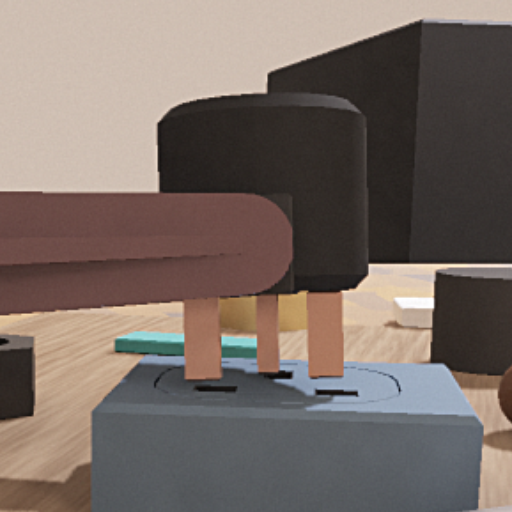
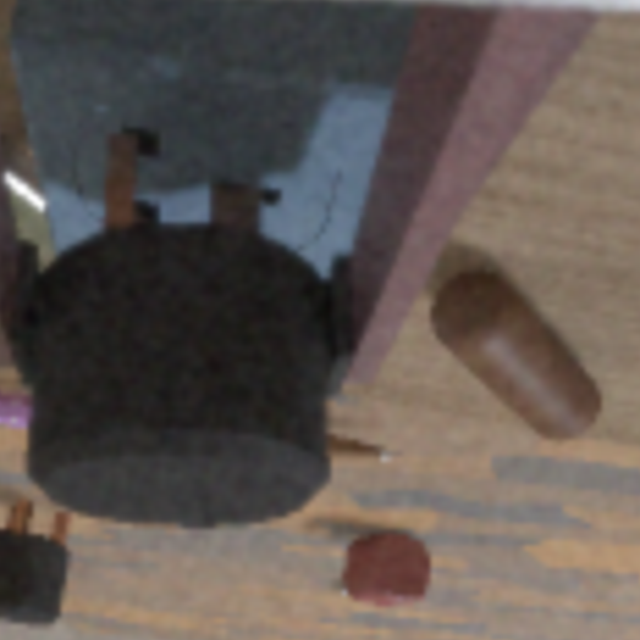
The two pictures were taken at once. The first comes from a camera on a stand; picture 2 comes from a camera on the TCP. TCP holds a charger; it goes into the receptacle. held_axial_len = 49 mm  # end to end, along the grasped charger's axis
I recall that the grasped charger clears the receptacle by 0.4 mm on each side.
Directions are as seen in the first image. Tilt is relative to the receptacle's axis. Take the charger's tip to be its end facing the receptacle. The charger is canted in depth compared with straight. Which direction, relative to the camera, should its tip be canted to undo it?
Away from the camera

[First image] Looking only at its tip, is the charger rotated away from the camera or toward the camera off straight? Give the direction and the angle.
Toward the camera, 6°

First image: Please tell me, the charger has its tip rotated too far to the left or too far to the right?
Too far to the right.

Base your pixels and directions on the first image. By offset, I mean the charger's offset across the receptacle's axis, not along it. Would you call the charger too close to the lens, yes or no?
Yes

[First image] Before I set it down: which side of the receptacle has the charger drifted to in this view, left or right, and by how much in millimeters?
Left, 2.0 millimeters
